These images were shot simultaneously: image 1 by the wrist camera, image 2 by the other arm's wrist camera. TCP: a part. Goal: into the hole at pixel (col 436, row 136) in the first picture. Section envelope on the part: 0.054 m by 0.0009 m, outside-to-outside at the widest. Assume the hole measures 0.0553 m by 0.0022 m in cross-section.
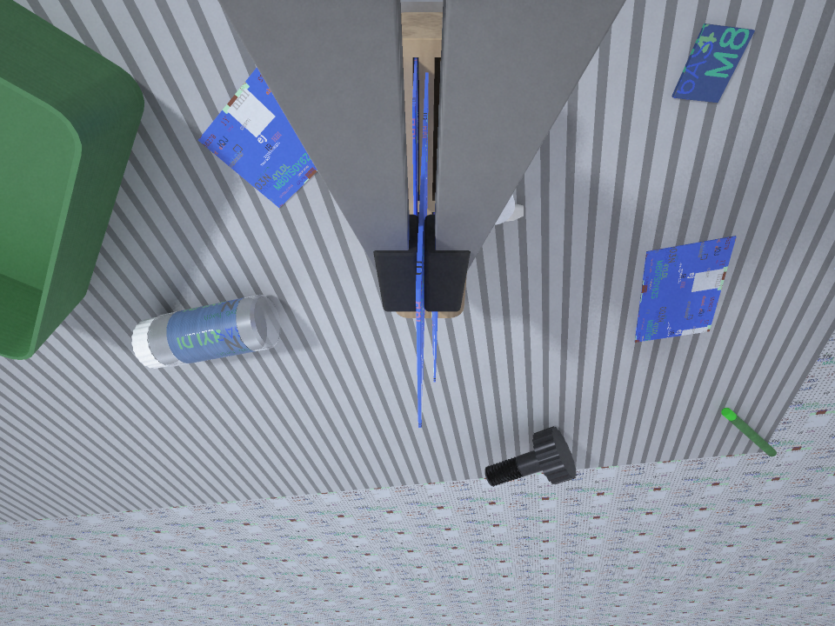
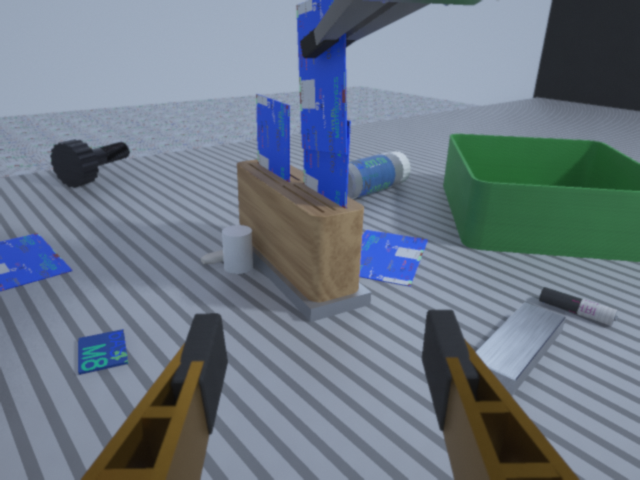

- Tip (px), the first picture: [426, 156]
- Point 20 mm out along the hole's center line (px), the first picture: [437, 157]
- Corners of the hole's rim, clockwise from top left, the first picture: [434, 57], [440, 57], [437, 200], [432, 200]
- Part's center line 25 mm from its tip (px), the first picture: [424, 201]
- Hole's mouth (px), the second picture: [312, 196]
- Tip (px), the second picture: [322, 151]
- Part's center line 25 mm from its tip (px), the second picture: [321, 109]
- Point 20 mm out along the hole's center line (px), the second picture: [313, 165]
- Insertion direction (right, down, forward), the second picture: [-0.03, 0.91, 0.41]
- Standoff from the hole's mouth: 29.4 mm
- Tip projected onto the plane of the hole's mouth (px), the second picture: [321, 197]
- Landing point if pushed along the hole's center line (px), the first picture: [425, 125]

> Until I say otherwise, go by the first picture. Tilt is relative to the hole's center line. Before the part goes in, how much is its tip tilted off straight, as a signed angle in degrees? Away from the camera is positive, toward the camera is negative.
-9°

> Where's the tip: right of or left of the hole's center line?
Left

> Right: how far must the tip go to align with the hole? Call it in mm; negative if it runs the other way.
3.8

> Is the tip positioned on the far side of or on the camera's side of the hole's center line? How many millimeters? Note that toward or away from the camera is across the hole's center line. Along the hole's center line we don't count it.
4.4 mm to the camera's side

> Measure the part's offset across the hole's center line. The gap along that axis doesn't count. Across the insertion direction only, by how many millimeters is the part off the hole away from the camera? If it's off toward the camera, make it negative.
-4.4 mm

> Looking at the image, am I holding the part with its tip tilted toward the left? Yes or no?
No

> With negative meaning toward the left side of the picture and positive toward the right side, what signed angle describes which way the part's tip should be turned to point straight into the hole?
-2°

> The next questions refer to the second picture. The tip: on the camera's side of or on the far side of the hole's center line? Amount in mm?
1.6 mm to the camera's side

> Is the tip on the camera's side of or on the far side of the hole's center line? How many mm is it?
1.6 mm to the camera's side
